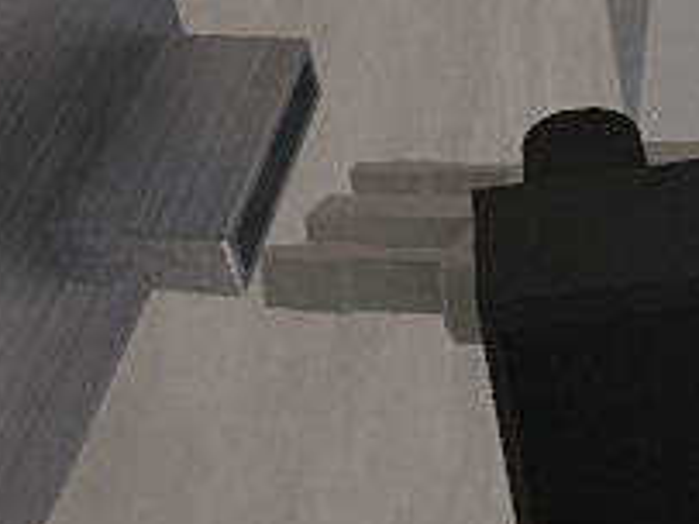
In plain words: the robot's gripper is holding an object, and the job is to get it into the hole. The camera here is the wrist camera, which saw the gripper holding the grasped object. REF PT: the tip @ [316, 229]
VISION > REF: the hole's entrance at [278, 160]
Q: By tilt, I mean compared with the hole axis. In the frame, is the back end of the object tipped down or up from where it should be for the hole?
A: up
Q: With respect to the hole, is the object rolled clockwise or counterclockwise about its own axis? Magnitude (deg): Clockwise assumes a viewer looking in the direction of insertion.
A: 27 degrees clockwise
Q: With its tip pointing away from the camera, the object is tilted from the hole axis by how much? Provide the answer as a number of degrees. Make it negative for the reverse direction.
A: +7
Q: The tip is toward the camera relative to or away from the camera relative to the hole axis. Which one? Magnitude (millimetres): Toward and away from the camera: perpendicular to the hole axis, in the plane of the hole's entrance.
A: 16.7 mm toward
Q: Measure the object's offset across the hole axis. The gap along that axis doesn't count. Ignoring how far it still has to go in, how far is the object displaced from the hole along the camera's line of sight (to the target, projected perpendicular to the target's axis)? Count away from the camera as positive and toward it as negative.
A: -16.7 mm
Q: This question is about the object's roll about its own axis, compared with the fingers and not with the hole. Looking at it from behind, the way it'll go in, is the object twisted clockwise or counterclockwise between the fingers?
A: clockwise
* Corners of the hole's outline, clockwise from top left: [306, 58], [316, 93], [246, 274], [234, 237]
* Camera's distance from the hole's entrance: 17.4 cm
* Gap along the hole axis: 11.0 mm
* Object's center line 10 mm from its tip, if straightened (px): [412, 236]
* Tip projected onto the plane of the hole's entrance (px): [214, 222]
